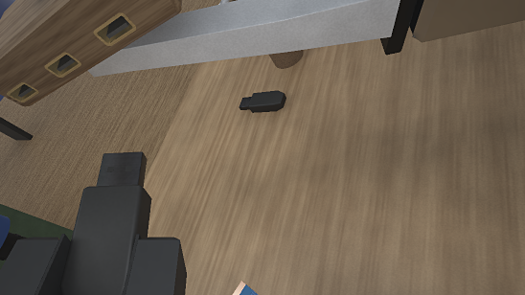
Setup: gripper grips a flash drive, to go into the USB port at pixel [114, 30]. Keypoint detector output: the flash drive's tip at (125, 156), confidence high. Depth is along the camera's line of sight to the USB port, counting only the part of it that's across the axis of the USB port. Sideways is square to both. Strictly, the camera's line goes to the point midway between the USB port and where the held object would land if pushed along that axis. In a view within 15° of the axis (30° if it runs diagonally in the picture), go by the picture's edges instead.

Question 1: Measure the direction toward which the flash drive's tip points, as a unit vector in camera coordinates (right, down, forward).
[-0.01, -0.88, 0.47]
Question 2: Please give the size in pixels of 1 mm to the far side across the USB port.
2.4
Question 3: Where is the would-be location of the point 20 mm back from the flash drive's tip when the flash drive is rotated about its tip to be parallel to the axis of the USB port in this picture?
(114, 220)
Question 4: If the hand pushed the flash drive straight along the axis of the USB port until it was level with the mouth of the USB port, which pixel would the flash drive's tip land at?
(142, 54)
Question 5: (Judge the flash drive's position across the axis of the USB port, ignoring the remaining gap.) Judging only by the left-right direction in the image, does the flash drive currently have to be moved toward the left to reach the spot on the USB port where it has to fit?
Yes
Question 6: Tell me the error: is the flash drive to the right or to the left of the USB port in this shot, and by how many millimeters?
To the right, 10.5 millimeters
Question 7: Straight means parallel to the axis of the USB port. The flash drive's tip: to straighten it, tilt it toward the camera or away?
Toward, by 2°.
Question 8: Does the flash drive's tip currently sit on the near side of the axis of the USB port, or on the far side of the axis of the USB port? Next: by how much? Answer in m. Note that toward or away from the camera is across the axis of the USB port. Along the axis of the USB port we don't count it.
0.0059 m to the far side
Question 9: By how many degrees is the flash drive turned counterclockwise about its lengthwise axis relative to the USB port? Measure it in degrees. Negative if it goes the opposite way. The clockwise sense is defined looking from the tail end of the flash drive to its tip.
-27
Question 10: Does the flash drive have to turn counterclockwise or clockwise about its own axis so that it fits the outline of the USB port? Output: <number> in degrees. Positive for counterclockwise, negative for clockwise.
27
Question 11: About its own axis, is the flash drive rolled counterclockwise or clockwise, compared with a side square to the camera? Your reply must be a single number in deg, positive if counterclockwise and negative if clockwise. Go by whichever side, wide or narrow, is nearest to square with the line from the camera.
26
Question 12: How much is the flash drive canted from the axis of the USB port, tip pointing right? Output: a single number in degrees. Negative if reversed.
1
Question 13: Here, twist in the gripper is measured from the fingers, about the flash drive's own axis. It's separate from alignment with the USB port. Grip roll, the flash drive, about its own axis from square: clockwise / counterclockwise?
Counterclockwise
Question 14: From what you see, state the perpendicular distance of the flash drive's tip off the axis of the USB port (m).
0.0120
